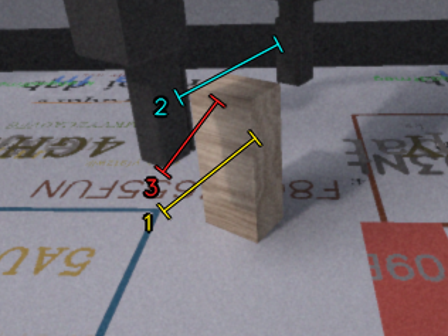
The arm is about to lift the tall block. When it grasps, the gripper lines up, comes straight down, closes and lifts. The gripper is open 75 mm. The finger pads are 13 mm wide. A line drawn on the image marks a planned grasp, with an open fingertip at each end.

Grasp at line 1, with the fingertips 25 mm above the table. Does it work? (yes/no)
yes
